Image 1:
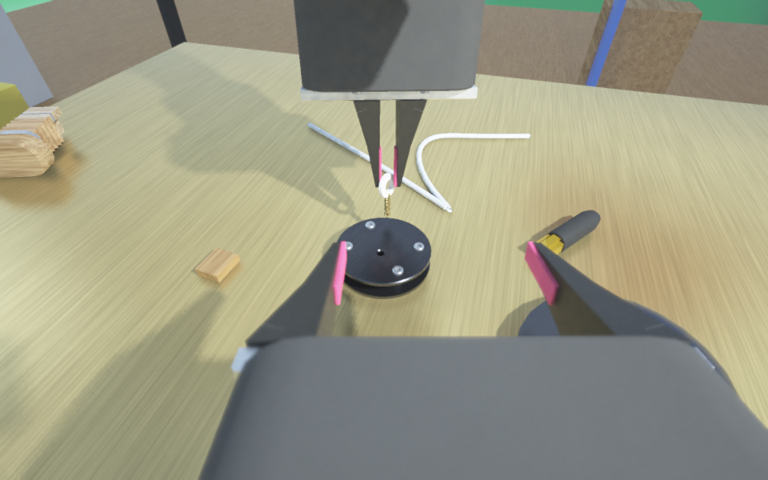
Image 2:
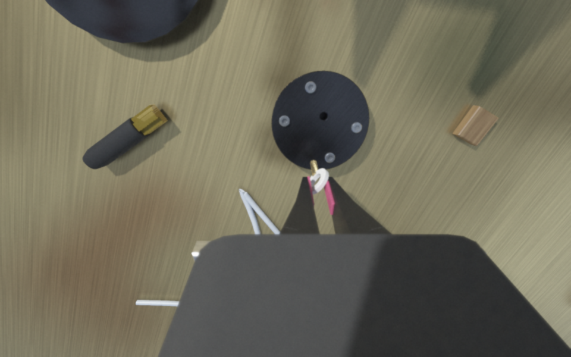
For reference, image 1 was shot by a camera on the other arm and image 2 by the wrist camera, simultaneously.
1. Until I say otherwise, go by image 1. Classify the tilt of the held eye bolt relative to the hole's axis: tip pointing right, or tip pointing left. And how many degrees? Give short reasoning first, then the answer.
Tip at (387, 215)
20 mm back along its center line: (387, 186)
If it were straight, that would be at (387, 189)
The difference has a component of 0.1 px right
At about 1.66 px/mm, that's 0.1 / 1.66 = 0.1 mm
Its tail end leans asin(0.1 / 20) = 0° that way
Answer: 0 degrees

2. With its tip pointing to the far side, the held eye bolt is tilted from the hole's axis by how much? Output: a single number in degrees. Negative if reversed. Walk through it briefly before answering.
Tip at (387, 215)
20 mm back along its center line: (387, 186)
If it were straight, that would be at (387, 189)
The difference has a component of 3.5 px to the far side
At about 0.96 px/mm, that's 3.5 / 0.96 = 3.6 mm
Its tail end leans asin(3.6 / 20) = 10° that way, so its tip points to the near side
Answer: -10

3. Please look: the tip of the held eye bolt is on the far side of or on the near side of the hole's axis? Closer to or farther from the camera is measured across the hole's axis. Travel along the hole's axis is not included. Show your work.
Tip at (387, 215), hole at (380, 252)
Gap along the axis ≈ 6.8 mm
Pushed straight in, it lands at (387, 223)
Its miss has a component of 28.8 px to the far side
Scale that way ≈ 1.08 px/mm
Offset = 28.8 / 1.08 = 26.7 mm
Answer: far side

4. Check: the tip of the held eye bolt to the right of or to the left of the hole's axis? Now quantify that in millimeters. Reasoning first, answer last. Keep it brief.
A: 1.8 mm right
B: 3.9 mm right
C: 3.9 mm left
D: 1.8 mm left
Tip at (387, 215), hole at (380, 252)
Gap along the axis ≈ 6.8 mm
Pushed straight in, it lands at (387, 223)
Its miss has a component of 6.2 px right
Scale that way ≈ 1.61 px/mm
Offset = 6.2 / 1.61 = 3.9 mm
Answer: B
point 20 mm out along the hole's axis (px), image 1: (380, 227)
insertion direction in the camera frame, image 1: [0.00, 0.73, 0.68]
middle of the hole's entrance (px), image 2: (323, 116)
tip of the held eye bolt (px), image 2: (313, 162)
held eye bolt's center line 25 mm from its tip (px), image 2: (318, 185)
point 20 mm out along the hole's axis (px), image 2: (330, 121)
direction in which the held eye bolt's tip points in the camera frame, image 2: [0.00, -0.52, 0.85]
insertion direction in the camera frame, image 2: [-0.02, -0.36, 0.93]
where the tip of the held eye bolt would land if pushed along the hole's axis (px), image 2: (312, 159)
